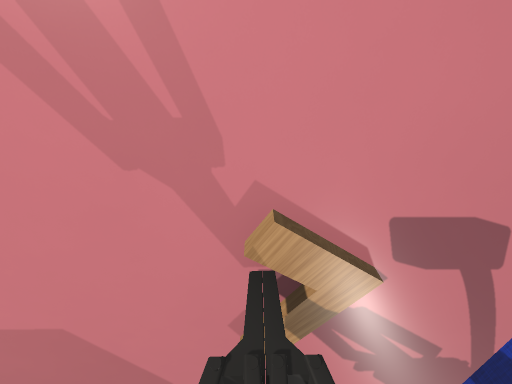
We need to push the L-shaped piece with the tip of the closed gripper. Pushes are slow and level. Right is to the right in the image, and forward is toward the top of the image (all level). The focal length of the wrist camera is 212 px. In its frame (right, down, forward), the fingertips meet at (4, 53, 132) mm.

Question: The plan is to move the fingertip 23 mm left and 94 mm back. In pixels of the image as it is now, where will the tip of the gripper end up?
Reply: (233, 352)

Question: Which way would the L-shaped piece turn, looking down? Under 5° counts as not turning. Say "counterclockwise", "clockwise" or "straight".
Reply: straight

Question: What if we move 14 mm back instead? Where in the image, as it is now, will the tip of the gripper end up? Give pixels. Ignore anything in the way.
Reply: (262, 291)

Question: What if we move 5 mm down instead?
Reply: (262, 270)

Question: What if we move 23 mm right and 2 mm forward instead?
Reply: (299, 274)

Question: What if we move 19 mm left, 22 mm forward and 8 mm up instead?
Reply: (227, 261)

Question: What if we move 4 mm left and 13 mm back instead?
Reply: (255, 290)
